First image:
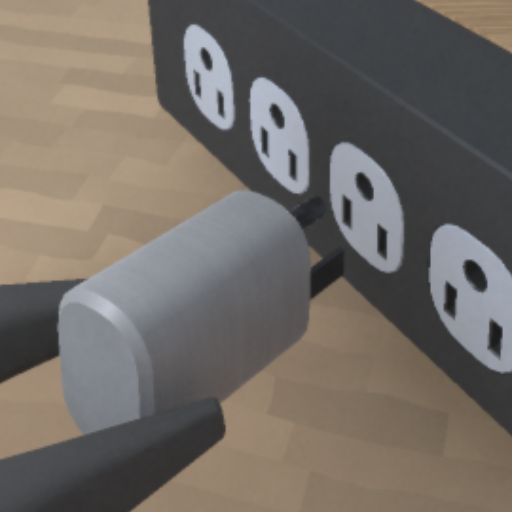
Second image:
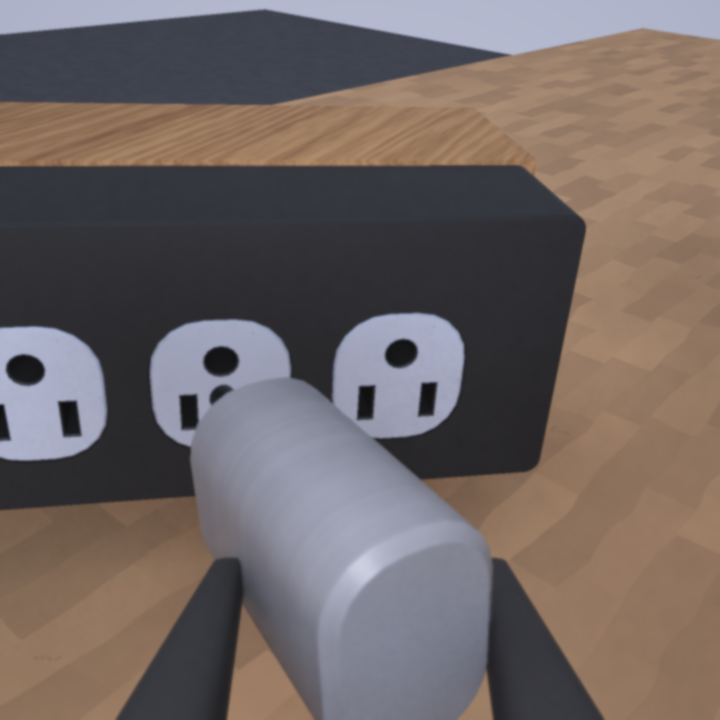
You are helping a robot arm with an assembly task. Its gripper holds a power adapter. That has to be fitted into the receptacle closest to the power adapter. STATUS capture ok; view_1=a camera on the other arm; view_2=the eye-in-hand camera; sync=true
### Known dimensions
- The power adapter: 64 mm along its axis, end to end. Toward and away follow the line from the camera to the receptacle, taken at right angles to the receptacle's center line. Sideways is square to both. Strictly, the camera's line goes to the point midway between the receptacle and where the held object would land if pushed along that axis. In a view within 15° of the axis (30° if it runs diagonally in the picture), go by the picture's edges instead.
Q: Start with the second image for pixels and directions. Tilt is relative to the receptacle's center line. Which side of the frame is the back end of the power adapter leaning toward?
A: Right

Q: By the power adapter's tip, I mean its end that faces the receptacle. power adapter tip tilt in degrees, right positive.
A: -18

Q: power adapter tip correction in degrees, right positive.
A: 18

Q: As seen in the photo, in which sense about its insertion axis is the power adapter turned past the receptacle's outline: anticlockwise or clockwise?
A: anticlockwise

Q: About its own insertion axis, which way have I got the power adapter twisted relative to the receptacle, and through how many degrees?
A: Counterclockwise, through 3 degrees.

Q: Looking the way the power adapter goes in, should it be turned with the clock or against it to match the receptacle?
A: With it

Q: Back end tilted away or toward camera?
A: toward

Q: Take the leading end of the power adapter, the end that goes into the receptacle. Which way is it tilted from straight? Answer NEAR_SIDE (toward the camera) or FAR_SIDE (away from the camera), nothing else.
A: FAR_SIDE
